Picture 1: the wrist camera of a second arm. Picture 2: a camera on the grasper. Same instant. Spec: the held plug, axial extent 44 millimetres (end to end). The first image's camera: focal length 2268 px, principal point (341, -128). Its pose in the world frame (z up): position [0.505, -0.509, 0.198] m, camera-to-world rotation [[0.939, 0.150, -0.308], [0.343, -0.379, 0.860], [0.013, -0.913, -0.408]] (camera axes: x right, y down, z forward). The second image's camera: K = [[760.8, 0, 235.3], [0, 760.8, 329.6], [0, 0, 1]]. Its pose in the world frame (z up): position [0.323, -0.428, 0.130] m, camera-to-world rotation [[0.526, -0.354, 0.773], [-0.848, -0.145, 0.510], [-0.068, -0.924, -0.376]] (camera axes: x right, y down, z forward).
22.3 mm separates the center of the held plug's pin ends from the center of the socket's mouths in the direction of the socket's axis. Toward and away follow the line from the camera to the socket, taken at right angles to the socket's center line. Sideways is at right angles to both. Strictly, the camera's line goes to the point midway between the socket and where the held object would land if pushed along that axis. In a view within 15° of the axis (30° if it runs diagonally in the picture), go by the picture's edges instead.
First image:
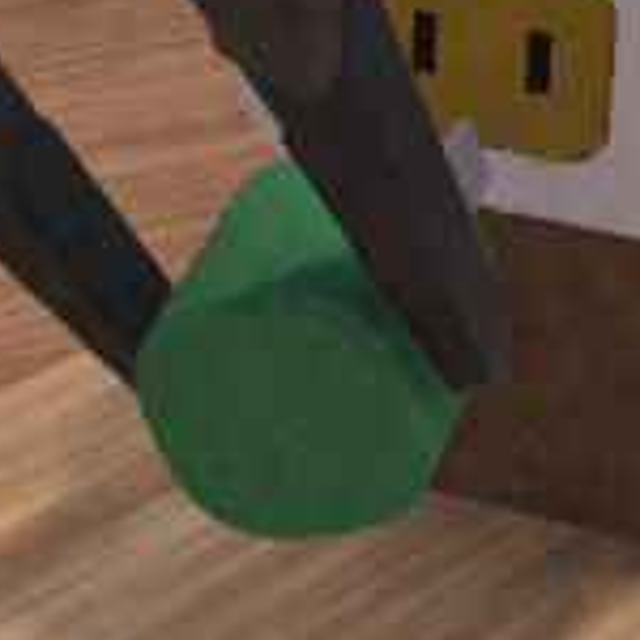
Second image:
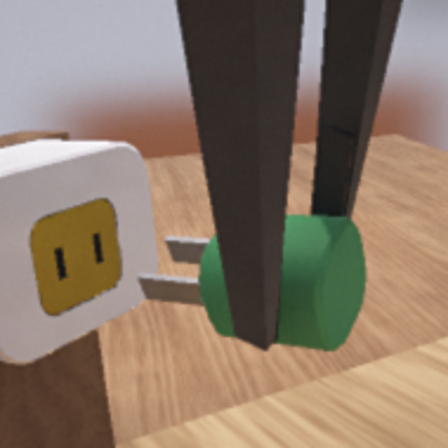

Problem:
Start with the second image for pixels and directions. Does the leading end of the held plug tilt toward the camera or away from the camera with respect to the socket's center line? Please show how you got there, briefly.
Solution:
If it were straight, the held plug would be seen about 53° from end-on
It's seen about 56° from end-on
Its back end leans 56 - 53 = 3° away from the camera, so its leading end points toward the camera
So: Toward
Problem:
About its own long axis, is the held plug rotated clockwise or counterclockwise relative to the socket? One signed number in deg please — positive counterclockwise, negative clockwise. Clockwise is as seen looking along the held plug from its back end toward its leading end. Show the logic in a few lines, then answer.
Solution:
Across its leading end, its midline runs from (151, 255) to (160, 278)
Matched to the socket, that would run from (154, 253) to (157, 280)
So it's rolled about 22° counterclockwise
So: 22
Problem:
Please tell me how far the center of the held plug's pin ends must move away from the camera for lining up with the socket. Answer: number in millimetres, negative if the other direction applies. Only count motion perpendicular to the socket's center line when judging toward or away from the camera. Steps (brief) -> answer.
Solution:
The second image: leading end at (155, 267), socket at (79, 255)
The first image: leading end at (414, 157), socket at (480, 52)
Let g be the gap along the axis, d the offset away from the second image's camera, and s the offset downward in the second image
s ≈ 0.3 mm
In the second image it looks 16.4 mm out along the axis: 0.73 g + 0.68 d = 16.4
In the first image it looks 0.2 mm across the axis (right is positive): 1.0 d + 0.09 s = 0.2
Solving: g = 22.3 mm, d = 0.2 mm
So: -0.2
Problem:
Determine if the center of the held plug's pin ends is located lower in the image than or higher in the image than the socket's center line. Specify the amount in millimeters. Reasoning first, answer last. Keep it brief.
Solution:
Leading end at (155, 267), socket at (79, 255)
Gap along the axis ≈ 22.3 mm
Pushed straight in, it lands at (80, 257)
Its miss has a component of 1.3 px down in the image
Scale that way ≈ 4.29 px/mm
Offset = 1.3 / 4.29 = 0.3 mm
So: Lower, 0.3 mm
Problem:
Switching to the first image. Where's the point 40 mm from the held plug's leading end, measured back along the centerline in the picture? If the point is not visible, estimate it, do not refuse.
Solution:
(291, 398)
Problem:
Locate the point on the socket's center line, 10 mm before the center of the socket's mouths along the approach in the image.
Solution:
(452, 96)
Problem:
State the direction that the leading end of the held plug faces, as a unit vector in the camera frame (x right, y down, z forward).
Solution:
[0.28, -0.39, 0.88]
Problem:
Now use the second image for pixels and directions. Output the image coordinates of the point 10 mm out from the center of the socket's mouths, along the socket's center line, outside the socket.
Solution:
(112, 260)
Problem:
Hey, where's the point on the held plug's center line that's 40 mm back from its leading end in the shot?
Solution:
(326, 283)
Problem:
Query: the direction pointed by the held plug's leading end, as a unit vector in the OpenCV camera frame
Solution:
[-0.88, -0.12, 0.46]
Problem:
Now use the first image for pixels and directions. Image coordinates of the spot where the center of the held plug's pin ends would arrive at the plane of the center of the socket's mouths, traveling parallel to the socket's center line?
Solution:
(480, 55)
